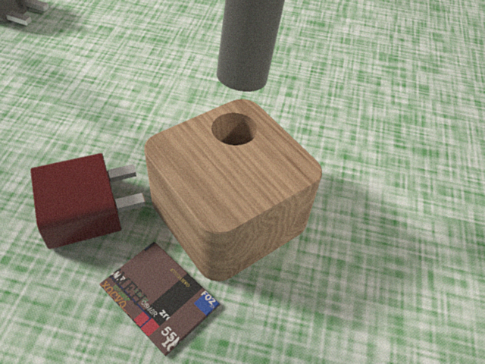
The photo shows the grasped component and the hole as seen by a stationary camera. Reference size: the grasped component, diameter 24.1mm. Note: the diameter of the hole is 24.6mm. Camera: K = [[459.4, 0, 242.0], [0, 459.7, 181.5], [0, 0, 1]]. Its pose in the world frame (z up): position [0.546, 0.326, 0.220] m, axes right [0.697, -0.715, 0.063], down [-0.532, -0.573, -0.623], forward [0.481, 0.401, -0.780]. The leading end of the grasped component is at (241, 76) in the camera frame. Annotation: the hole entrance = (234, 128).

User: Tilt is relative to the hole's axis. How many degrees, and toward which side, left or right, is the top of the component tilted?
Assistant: 5 degrees, right

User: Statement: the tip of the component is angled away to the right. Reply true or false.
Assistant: false

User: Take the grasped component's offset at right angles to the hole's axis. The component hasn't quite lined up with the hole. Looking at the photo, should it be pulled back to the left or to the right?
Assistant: It should be pulled back to the left.

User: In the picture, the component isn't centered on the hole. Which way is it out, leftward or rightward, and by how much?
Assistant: Rightward, 1.8 mm
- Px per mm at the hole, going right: 1.9

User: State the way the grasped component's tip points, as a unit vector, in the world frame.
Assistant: [-0.12, 0.00, -0.99]
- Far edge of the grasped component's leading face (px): (242, 62)
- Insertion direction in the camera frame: [-0.06, 0.62, 0.78]

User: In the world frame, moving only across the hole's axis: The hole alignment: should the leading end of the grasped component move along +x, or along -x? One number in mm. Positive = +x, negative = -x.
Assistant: 0.4
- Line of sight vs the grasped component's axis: 57°

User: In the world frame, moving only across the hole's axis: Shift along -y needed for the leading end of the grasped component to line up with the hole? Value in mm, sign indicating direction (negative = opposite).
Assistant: -2.8

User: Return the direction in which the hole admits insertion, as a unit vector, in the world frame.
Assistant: [0.00, 0.00, -1.00]
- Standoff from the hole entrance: 36.5 mm
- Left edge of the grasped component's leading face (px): (216, 72)
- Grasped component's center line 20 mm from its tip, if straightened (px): (244, 39)
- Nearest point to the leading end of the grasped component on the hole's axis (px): (238, 73)
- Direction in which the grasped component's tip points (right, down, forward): [-0.15, 0.68, 0.72]

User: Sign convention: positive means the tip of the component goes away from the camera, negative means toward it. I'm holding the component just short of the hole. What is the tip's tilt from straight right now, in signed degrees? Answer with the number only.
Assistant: -5

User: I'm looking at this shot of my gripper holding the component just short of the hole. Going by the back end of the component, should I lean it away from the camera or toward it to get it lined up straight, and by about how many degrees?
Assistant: Toward the camera, 5°
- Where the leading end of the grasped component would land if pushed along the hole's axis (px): (237, 131)
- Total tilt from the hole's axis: 7°
